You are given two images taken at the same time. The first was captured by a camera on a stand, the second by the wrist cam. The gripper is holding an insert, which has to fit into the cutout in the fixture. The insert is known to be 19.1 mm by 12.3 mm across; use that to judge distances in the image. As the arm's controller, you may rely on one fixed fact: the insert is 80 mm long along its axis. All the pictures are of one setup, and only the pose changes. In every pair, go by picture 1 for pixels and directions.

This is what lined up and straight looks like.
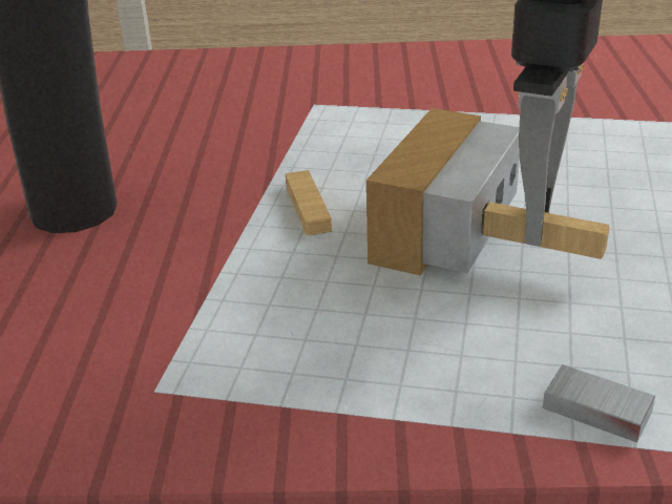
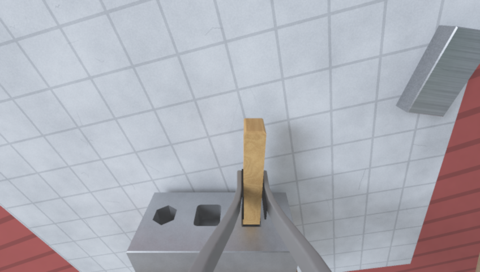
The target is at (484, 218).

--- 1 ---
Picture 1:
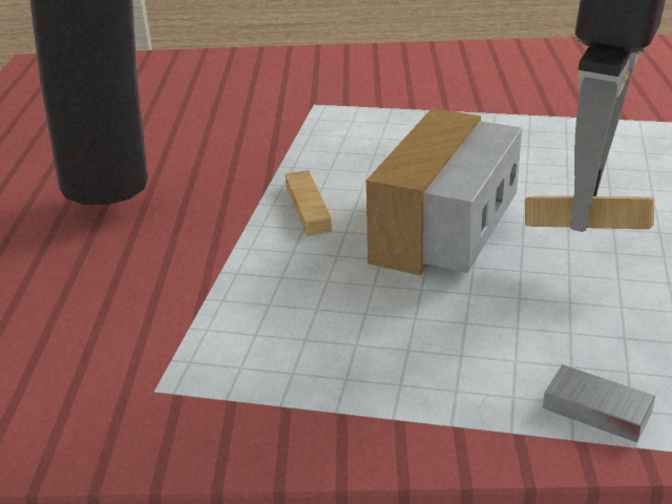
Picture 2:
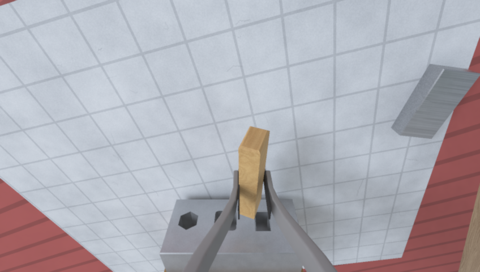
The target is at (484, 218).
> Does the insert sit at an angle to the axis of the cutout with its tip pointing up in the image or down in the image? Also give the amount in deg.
9° down
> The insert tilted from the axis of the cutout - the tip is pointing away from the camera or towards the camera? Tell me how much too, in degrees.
5° away
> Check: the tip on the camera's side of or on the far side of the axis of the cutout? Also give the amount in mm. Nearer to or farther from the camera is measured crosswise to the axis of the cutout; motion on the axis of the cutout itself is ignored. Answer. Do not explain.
7.6 mm to the far side
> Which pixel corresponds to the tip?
(527, 210)
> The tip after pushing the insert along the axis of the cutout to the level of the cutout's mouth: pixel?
(490, 203)
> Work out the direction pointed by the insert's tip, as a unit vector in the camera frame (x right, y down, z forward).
[-0.88, -0.04, 0.47]

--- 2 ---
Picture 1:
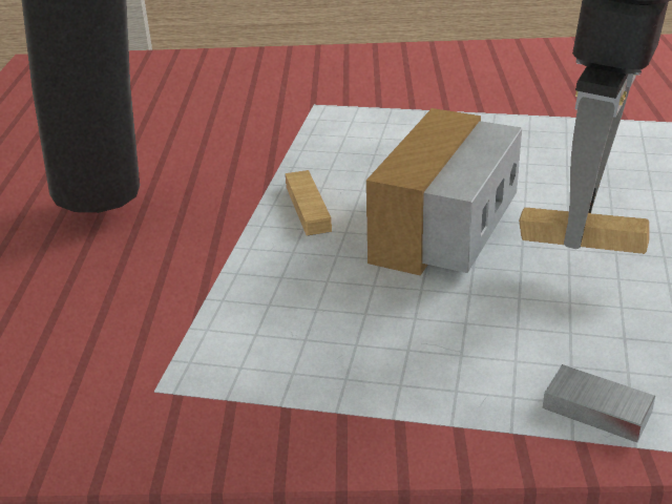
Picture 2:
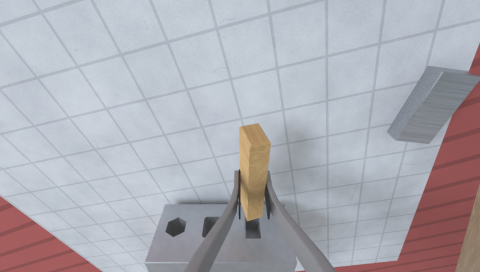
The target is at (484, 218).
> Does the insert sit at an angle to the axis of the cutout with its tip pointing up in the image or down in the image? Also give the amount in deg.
5° down
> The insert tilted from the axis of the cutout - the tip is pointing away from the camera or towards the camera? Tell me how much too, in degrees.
3° away
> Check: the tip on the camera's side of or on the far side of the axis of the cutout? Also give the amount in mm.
2.3 mm to the far side
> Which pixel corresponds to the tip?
(521, 223)
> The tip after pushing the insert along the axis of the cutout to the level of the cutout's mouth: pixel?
(486, 216)
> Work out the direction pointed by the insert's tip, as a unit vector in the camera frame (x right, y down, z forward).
[-0.90, -0.12, 0.42]
